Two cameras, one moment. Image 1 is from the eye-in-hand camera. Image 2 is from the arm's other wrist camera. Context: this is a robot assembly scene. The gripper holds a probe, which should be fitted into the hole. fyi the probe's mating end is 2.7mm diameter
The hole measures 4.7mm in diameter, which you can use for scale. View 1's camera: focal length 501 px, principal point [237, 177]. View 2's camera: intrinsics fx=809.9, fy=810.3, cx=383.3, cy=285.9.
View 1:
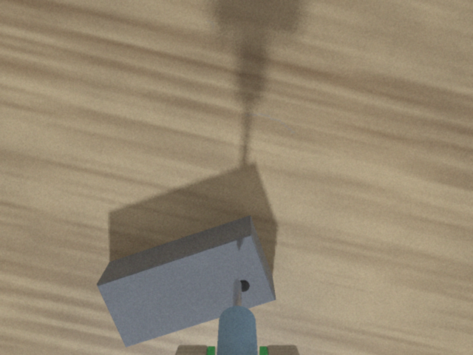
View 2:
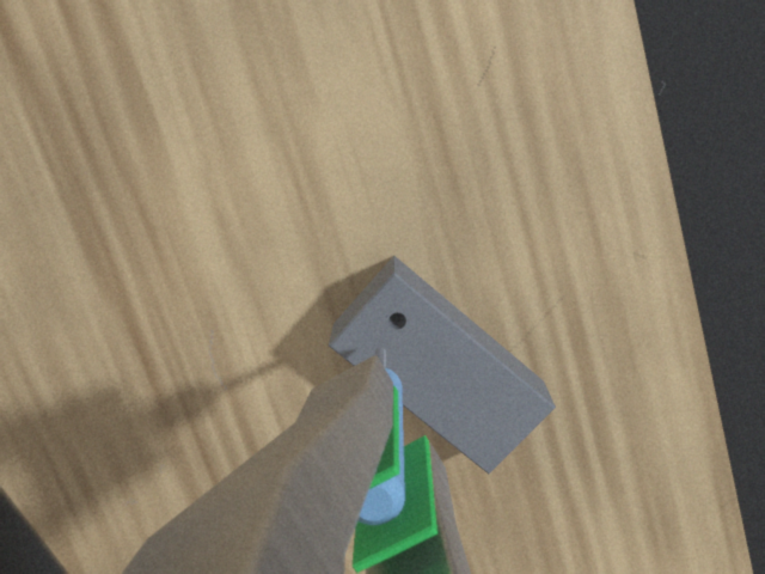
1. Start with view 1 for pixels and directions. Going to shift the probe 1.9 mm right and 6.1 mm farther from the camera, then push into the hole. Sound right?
Yes. It's already straight, so go ahead.
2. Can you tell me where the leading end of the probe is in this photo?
[237, 278]
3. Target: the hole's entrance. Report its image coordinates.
[243, 285]
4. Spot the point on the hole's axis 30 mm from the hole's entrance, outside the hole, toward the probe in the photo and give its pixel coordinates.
[244, 334]
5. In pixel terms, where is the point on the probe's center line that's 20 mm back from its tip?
[237, 309]
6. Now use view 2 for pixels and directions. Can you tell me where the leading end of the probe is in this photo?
[380, 346]
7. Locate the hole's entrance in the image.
[397, 320]
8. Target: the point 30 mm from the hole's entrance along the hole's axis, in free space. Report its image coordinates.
[398, 362]
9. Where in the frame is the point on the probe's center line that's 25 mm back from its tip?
[378, 385]
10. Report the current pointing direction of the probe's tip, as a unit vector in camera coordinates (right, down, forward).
[0.01, -0.27, 0.96]
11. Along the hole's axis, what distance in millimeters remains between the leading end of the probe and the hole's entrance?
6.6 mm
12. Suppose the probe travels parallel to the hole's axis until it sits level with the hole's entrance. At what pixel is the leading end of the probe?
[381, 338]
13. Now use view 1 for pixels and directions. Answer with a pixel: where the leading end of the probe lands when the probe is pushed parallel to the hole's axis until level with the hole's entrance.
[237, 269]
